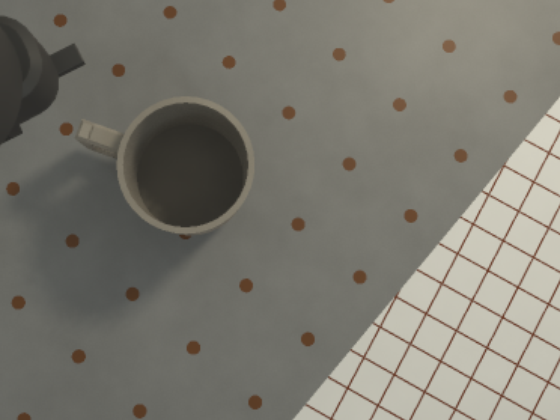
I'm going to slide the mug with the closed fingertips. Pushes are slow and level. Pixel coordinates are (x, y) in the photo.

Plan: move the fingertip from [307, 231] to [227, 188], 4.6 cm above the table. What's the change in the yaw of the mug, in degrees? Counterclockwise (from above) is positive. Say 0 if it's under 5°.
0
